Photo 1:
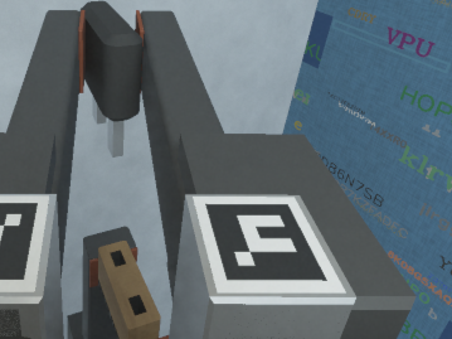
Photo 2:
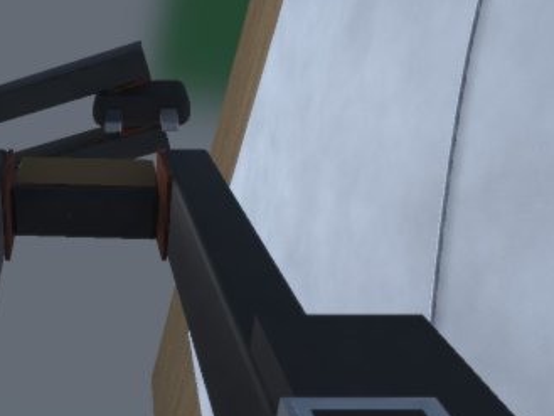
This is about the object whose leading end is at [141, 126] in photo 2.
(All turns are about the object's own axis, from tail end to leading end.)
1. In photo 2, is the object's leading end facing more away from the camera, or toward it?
toward
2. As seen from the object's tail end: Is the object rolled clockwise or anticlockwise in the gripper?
anticlockwise
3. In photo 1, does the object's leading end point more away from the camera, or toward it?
away
